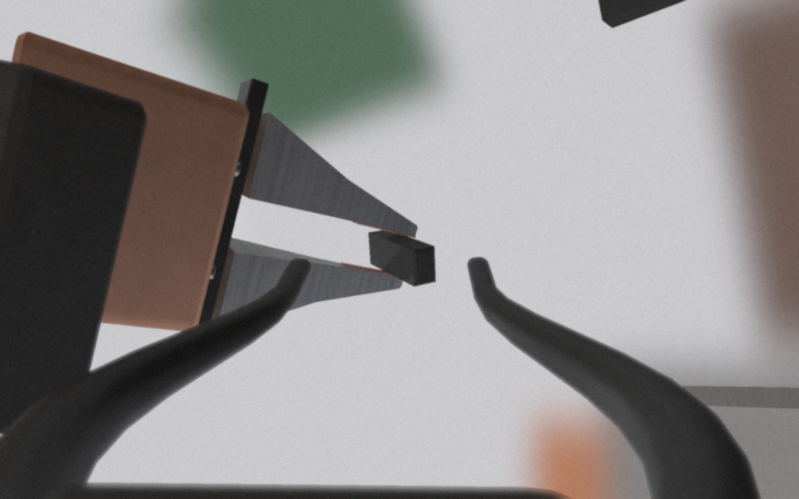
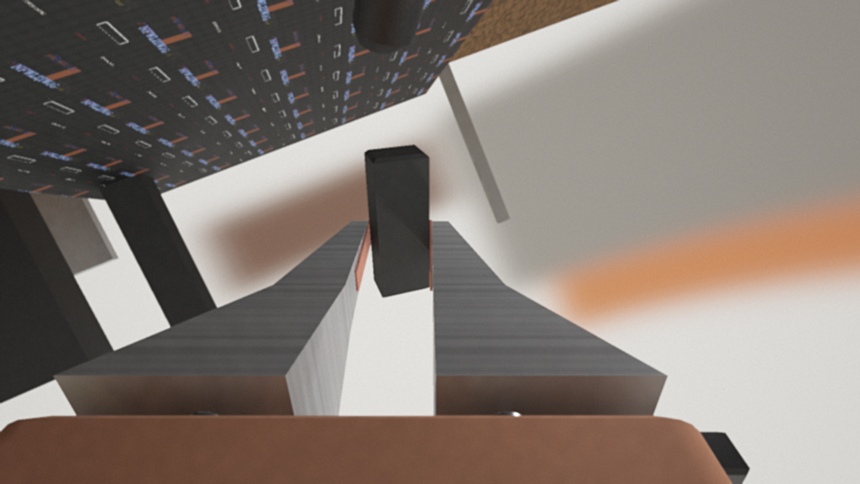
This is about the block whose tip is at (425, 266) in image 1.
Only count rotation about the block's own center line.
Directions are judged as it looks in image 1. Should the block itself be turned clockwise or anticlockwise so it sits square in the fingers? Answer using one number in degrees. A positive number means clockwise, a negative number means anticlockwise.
21

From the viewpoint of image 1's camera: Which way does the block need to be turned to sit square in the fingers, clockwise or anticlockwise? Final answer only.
Clockwise

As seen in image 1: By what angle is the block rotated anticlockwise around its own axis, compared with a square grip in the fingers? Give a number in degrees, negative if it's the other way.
21

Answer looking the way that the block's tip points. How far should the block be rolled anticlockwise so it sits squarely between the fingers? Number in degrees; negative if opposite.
21
